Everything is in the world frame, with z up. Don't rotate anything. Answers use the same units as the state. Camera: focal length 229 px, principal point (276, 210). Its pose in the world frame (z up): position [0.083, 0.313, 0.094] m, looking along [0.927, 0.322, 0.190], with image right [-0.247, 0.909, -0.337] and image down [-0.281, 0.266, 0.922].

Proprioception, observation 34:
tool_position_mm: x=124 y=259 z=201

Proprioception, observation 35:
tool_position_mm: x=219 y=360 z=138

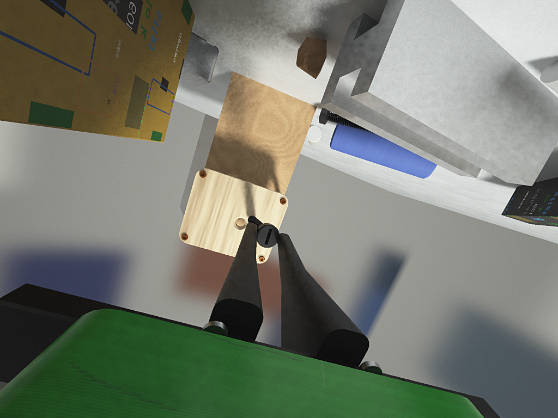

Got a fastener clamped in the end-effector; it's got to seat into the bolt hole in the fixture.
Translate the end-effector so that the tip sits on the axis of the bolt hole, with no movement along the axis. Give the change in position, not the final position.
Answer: x=1 y=-8 z=7
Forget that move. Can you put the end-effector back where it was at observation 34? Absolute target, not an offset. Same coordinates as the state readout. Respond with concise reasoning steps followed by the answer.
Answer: Now at x=219 y=360 z=138
Move by x=-95 y=-101 z=63
x: 219 - 95 = 124
y: 360 - 101 = 259
z: 138 + 63 = 201
=> x=124 y=259 z=201
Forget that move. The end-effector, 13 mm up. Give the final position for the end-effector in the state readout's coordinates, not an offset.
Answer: x=219 y=360 z=151
